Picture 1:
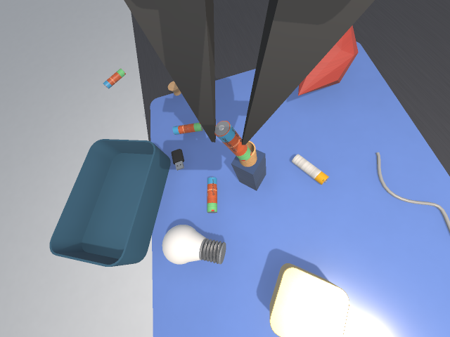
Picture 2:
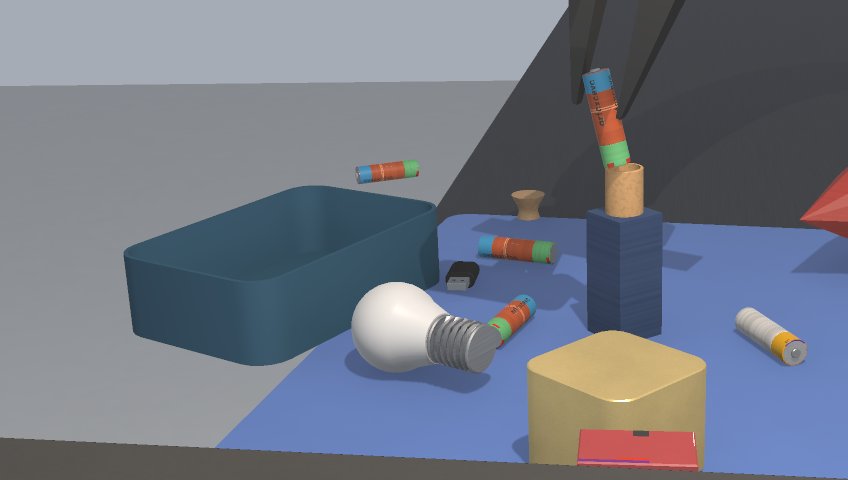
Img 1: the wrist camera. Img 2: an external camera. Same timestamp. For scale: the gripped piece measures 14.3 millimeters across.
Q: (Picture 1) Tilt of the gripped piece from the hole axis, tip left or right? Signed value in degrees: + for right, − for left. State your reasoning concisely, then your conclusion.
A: Tip at [244, 154]
50 mm back along its center line: [221, 128]
If it were straight, that would be at [237, 126]
The difference has a component of 15.5 px left
At about 1.31 px/mm, that's 15.5 / 1.31 = 11.8 mm
Its back end leans asin(11.8 / 50) = 14° that way, so its tip points right
Answer: 14
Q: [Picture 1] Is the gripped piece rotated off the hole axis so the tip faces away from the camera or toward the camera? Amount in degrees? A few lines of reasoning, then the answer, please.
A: Tip at [244, 154]
50 mm back along its center line: [221, 128]
If it were straight, that would be at [237, 126]
The difference has a component of 3.2 px away from the camera
At about 1.09 px/mm, that's 3.2 / 1.09 = 2.9 mm
Its back end leans asin(2.9 / 50) = 3° that way, so its tip points toward the camera
Answer: Toward, 3 degrees
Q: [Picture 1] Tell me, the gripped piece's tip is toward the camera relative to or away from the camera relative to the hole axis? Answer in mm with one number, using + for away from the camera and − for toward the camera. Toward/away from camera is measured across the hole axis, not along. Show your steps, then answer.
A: Picture 1: tip at [244, 154], hole at [245, 148]
Picture 2: tip at [617, 164], hole at [624, 167]
Let g be the gap along the axis, d the offset away from picture 1's camera, and s the offset to the right in picture 1
s ≈ -2.3 mm
In picture 1 it looks -5.2 mm out along the axis: 0.47 g + 0.88 d + 0.01 s = -5.2
In picture 2 it looks 1.3 mm out along the axis: 0.97 g + 0.25 d - 0.04 s = 1.3
Solving: g = 3.2 mm, d = -7.6 mm
Answer: -7.6
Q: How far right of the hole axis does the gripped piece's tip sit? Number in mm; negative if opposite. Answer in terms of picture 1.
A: -2.3
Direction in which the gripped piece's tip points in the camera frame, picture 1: [0.43, 0.34, 0.84]
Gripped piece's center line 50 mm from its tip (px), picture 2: [595, 71]
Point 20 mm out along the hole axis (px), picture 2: [624, 130]
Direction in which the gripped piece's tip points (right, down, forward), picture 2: [0.26, 0.95, 0.17]
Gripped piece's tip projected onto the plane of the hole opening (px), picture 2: [617, 170]
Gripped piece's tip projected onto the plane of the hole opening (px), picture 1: [245, 155]
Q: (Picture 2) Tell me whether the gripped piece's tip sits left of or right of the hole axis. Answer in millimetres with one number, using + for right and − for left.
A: -3.3
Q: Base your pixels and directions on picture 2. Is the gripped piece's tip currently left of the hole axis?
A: Yes
